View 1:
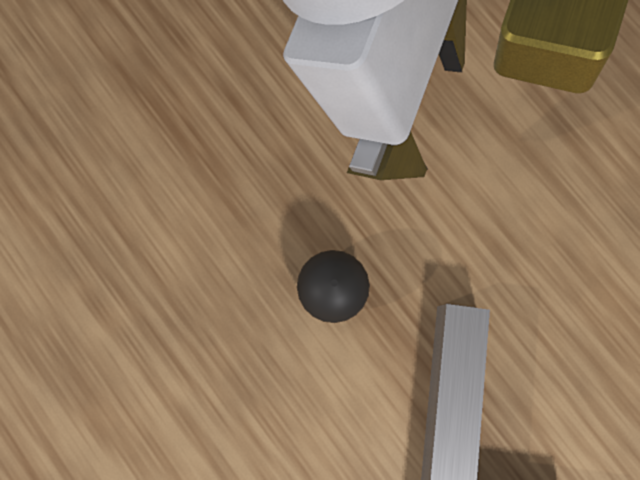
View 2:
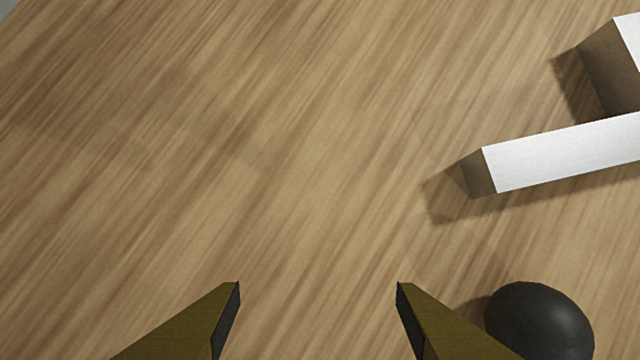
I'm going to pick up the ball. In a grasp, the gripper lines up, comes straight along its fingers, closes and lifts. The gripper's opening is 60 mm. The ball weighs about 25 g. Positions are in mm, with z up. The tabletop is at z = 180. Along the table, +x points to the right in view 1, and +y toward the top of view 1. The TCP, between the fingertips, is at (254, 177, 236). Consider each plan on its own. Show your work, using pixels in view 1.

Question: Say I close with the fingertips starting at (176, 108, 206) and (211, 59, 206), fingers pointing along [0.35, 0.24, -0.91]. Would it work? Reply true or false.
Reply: Open fingertips: (297, 248) and (356, 332)
Their height above the table: 26 mm
Way in: clear.
The fingers overlap it by 16 mm from their tips.
Width at the pads: 40 mm
Once gripped, the pads press on it about 15° from head-on.
Weight: about 25 g
Center of mass: (333, 286)
The pads can hold that.
Answer: true

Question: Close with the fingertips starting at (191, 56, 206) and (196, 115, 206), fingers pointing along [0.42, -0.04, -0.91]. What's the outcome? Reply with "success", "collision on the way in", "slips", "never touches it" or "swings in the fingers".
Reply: Open fingertips: (323, 338) and (331, 235)
Their height above the table: 26 mm
Way in: clear.
The fingers overlap it by 16 mm from their tips.
Width at the pads: 40 mm
Once gripped, the pads press on it about 10° from head-on.
Weight: about 25 g
Center of mass: (333, 286)
The pads can hold that.
Answer: success

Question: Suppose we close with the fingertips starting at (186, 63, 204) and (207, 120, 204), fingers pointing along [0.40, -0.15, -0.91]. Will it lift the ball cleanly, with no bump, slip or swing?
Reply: Open fingertips: (314, 324) and (350, 229)
Their height above the table: 24 mm
Way in: clear.
The fingers overlap it by 18 mm from their tips.
Width at the pads: 42 mm
Once gripped, the pads press on it about 10° from head-on.
Weight: about 25 g
Center of mass: (333, 286)
The pads can hold that.
Answer: Yes.

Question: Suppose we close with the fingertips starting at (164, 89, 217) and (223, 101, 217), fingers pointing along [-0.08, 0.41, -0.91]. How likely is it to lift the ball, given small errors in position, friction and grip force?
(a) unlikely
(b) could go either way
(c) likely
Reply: Open fingertips: (275, 278) and (379, 258)
Their height above the table: 37 mm
Way in: clear.
The fingers overlap it by 9 mm from their tips.
They meet a corner or a slope.
That's too steep for friction to hold.
Answer: a

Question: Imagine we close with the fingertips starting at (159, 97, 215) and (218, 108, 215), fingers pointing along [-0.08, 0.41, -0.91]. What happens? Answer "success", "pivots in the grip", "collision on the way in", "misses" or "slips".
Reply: Open fingertips: (266, 264) and (369, 244)
Their height above the table: 35 mm
Way in: clear.
The fingers overlap it by 8 mm from their tips.
They meet a corner or a slope.
That's too steep for friction to hold.
Answer: slips

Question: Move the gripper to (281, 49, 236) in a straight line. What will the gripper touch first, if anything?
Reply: Path of the gripper's tip: (436, 118) to (496, 350)
Height above the table: 56 mm to 56 mm
Nothing is in the way.
Answer: Nothing

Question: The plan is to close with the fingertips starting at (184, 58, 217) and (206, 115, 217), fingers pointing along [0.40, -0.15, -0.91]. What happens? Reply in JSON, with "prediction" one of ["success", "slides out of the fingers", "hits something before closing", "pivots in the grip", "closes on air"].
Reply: Open fingertips: (311, 333) and (348, 234)
Their height above the table: 37 mm
Way in: clear.
The fingers overlap it by 7 mm from their tips.
They meet a corner or a slope.
That's too steep for friction to hold.
Answer: {"prediction": "slides out of the fingers"}

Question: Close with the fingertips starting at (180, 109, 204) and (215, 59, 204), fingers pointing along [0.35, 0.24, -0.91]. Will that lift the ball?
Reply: Open fingertips: (304, 247) and (363, 331)
Their height above the table: 24 mm
Way in: clear.
The fingers overlap it by 19 mm from their tips.
Width at the pads: 42 mm
Once gripped, the pads press on it about 10° from head-on.
Weight: about 25 g
Center of mass: (333, 286)
The pads can hold that.
Answer: Yes
